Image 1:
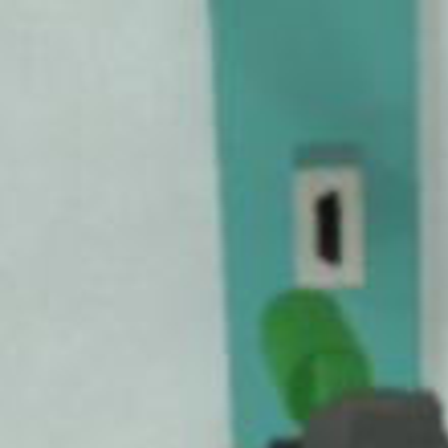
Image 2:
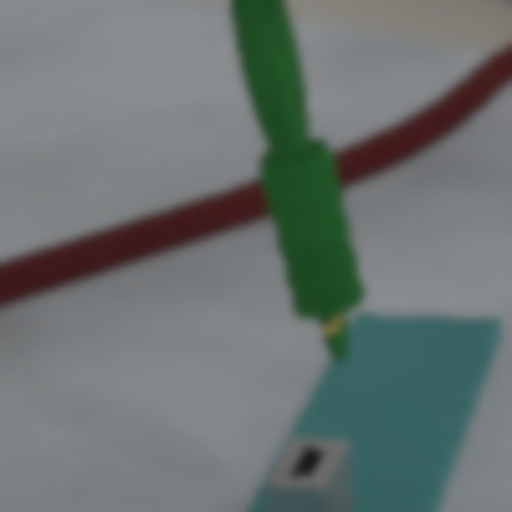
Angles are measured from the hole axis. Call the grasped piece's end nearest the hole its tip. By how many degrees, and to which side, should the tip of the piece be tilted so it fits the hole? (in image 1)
9° to the right
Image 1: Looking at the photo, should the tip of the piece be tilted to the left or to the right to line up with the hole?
To the right.
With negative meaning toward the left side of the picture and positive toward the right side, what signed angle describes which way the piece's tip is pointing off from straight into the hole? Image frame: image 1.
-9°
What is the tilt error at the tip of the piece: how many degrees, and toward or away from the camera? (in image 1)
4° away from the camera
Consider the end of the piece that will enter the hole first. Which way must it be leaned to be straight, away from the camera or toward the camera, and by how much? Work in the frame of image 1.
Toward the camera, 4°
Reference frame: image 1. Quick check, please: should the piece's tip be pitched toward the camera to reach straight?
Yes
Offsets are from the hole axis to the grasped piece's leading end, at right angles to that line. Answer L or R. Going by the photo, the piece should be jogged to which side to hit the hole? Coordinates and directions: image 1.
R
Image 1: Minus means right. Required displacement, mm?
-3.0 mm
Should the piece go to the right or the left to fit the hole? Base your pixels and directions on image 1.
It should go to the right.
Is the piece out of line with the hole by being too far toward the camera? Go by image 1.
No
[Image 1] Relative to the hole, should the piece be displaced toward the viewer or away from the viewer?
Toward the viewer
